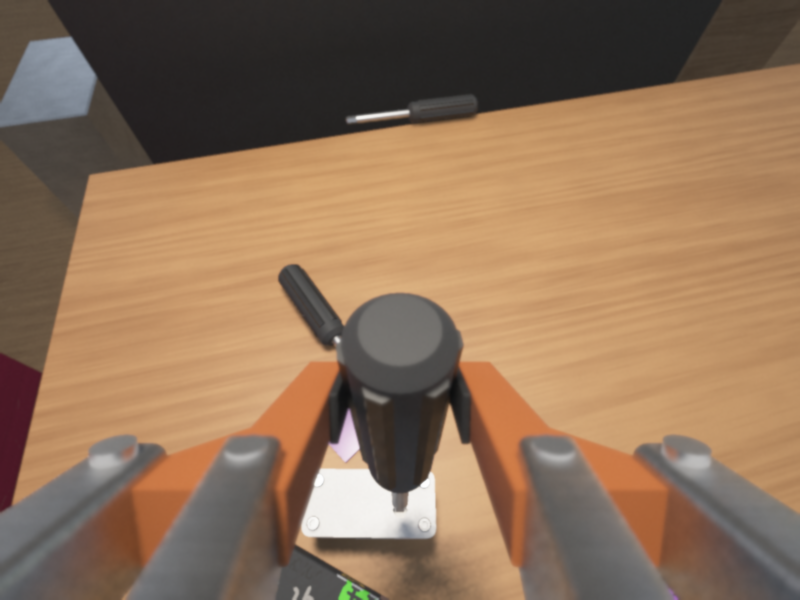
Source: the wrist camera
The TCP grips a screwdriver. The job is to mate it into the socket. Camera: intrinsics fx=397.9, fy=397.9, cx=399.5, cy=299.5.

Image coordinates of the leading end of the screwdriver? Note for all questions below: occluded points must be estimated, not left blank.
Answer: (399, 504)
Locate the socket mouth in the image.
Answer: (399, 510)
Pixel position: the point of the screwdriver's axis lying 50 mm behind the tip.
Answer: (399, 473)
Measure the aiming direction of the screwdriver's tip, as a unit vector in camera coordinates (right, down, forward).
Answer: [0.00, 0.61, 0.79]
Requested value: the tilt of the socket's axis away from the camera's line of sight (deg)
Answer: 4°
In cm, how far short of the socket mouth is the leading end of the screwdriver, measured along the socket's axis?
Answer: Hard to tell from nearly end-on: probably 1.80 to 4.10 cm. A side view would help.
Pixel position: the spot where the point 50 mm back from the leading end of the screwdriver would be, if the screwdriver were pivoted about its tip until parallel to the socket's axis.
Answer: (399, 490)
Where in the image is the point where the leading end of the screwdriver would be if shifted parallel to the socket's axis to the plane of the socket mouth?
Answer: (400, 510)
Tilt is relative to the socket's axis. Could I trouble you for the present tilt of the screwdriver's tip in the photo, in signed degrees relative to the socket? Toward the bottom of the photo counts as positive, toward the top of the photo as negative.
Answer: +6°
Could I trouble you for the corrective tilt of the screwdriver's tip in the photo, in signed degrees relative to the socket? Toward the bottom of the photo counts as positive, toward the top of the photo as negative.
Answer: -6°
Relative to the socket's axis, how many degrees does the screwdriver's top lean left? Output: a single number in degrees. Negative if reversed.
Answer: 0
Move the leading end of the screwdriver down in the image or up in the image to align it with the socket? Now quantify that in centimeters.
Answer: up, 0.01 cm
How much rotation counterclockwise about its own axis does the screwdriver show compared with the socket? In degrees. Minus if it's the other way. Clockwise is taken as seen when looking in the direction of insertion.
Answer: +1
